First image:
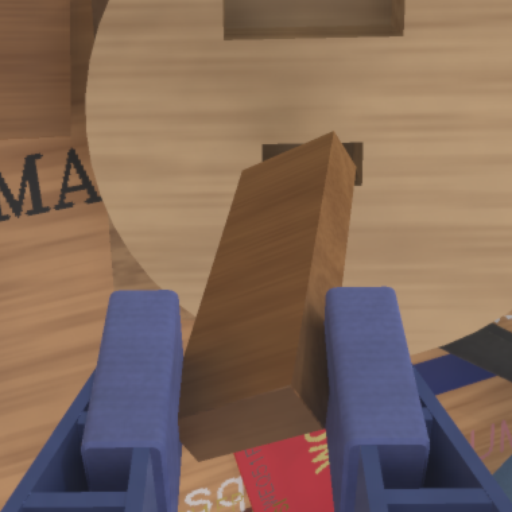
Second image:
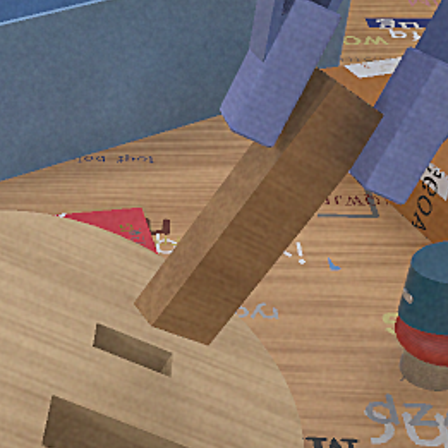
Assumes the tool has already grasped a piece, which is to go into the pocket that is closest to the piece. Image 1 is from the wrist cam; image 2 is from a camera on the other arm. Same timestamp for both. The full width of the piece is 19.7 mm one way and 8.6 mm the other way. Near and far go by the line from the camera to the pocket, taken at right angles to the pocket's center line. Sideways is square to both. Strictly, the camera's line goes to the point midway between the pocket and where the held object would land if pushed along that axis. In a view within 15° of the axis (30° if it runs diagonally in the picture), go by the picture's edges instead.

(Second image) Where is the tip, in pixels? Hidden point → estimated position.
(171, 325)
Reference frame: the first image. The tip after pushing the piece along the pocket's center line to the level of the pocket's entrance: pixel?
(294, 147)
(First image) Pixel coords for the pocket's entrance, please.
(312, 165)
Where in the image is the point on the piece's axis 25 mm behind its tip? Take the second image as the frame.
(239, 237)
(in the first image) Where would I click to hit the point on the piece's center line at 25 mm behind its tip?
(280, 251)
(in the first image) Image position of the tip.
(298, 168)
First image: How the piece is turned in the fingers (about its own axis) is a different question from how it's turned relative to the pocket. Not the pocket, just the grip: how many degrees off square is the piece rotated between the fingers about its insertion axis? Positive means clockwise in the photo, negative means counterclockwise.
-30.9°
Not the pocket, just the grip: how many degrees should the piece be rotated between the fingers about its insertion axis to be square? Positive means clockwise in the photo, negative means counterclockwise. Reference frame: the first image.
30.9°
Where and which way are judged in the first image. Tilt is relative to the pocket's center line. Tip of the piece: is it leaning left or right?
Right.
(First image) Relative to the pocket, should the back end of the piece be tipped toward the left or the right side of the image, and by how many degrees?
Toward the right side, 13.0 degrees
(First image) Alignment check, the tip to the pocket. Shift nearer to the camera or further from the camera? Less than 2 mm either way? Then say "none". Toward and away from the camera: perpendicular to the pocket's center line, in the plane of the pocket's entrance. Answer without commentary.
further
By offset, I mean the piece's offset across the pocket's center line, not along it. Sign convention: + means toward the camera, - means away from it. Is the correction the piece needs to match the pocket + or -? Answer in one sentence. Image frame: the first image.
The correction is -.
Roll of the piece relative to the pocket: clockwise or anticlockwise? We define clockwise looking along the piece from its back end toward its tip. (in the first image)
anticlockwise
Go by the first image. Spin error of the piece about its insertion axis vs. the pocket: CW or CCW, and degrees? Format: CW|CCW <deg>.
CCW 29.5
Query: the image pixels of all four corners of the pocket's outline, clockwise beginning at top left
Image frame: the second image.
(96, 322), (172, 353), (171, 377), (92, 346)
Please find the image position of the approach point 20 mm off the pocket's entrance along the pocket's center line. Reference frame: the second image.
(170, 289)
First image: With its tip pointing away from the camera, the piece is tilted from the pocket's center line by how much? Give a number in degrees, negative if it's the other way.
-13.1
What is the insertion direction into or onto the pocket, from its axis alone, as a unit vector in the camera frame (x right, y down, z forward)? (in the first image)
[0.01, -0.34, 0.94]
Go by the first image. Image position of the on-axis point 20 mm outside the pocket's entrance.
(320, 198)
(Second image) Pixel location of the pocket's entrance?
(133, 349)
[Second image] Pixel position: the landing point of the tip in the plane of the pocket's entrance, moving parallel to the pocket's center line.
(146, 365)
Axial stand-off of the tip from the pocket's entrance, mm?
13.5 mm
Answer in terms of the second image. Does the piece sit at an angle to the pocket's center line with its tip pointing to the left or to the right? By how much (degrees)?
left, 5.5 degrees
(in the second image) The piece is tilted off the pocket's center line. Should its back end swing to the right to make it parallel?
no
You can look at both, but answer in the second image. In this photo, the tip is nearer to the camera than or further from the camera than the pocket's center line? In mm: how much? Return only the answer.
nearer, 2.6 mm
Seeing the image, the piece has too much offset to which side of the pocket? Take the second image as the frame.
The right
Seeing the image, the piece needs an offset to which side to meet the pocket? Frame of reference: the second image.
The left
